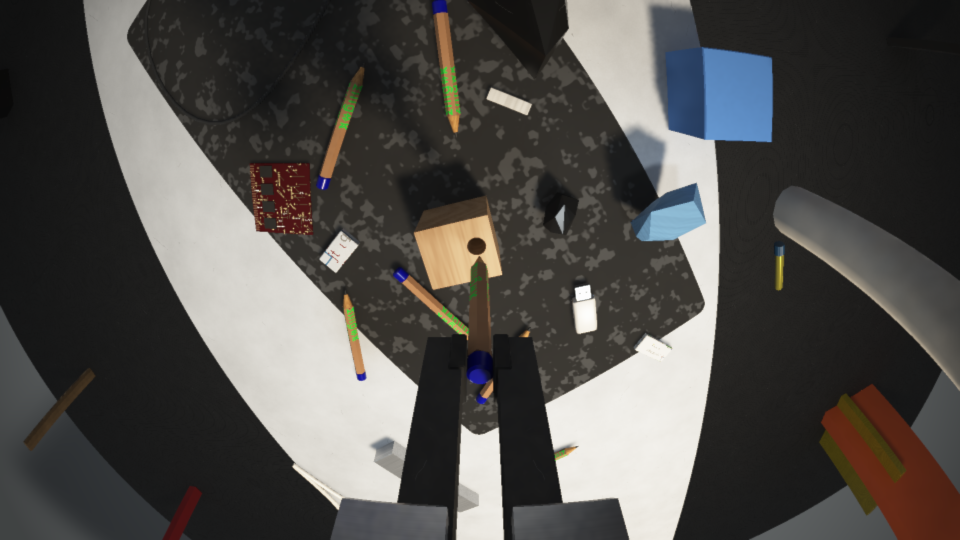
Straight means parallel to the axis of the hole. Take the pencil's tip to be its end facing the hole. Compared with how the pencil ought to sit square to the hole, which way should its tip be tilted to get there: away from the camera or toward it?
Away from the camera
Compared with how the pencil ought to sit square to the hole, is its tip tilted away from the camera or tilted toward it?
Toward it
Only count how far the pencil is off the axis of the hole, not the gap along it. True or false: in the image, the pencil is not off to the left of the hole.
True
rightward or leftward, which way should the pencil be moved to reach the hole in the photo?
leftward
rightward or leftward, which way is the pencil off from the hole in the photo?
rightward
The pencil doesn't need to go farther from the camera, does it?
Yes, it does.
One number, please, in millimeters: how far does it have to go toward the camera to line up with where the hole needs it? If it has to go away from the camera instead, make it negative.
-3 mm
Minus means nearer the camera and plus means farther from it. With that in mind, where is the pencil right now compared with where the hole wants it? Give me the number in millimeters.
-3 mm
